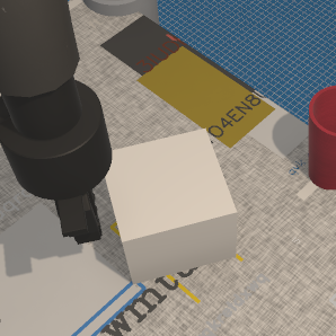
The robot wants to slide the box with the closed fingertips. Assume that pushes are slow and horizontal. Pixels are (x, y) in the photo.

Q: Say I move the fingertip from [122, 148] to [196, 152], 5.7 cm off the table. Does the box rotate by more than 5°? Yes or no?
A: Yes
